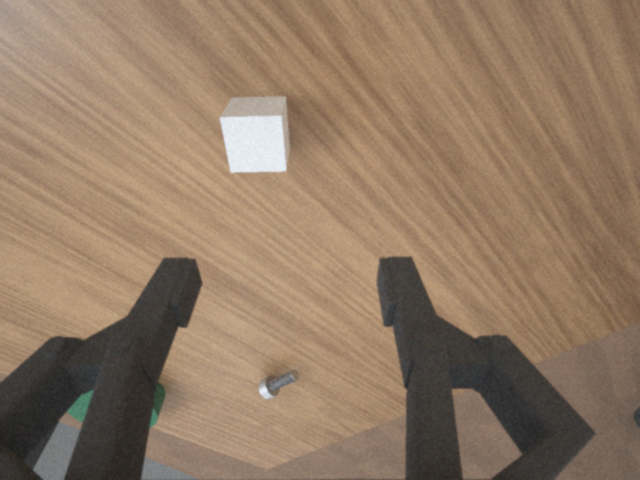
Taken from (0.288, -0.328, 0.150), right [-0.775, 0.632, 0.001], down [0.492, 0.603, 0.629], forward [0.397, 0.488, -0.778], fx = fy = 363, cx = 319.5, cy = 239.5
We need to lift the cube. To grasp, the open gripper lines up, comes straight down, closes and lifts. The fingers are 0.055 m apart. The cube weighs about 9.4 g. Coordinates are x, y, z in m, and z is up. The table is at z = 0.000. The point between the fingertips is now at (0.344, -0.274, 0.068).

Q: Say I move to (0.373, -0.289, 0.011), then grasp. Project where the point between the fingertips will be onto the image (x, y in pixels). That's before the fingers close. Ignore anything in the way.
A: (225, 190)

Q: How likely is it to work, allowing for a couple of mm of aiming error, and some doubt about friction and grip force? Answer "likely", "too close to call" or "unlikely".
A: unlikely
